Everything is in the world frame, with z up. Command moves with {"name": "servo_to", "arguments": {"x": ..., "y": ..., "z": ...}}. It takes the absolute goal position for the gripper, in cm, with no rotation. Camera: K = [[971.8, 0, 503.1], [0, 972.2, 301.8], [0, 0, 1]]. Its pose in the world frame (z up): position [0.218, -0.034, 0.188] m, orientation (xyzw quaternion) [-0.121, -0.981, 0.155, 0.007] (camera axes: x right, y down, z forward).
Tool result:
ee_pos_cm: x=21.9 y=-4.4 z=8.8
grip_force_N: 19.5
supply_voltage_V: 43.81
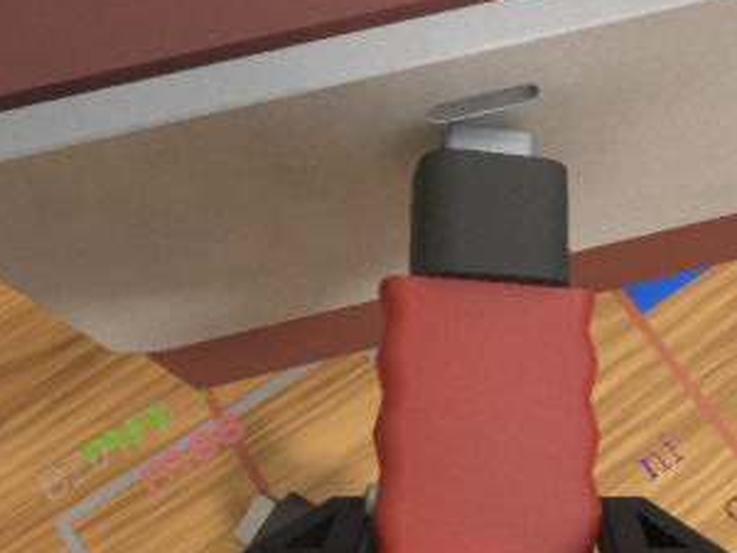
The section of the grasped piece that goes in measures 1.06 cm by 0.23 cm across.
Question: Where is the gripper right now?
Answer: x=21.9 y=-4.4 z=8.8
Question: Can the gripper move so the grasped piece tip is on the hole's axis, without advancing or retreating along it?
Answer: {"name": "servo_to", "arguments": {"x": 21.9, "y": -4.4, "z": 9.2}}
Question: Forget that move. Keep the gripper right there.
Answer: {"name": "servo_to", "arguments": {"x": 21.9, "y": -4.4, "z": 8.8}}
